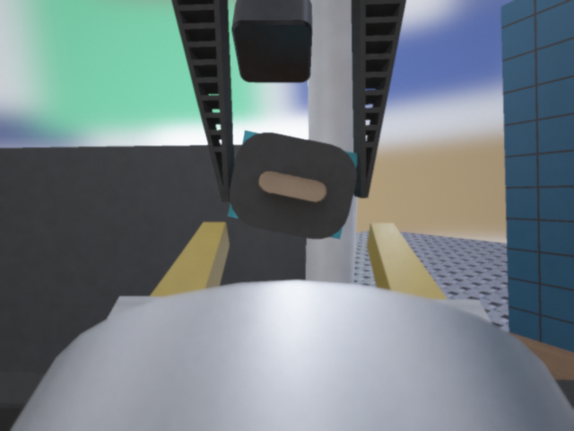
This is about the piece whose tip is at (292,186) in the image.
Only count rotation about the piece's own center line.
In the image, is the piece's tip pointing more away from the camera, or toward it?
toward

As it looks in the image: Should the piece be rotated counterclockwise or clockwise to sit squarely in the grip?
counterclockwise

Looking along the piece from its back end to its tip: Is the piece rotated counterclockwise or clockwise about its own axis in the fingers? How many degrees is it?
13° counterclockwise

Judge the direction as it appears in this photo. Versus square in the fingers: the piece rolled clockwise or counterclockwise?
clockwise
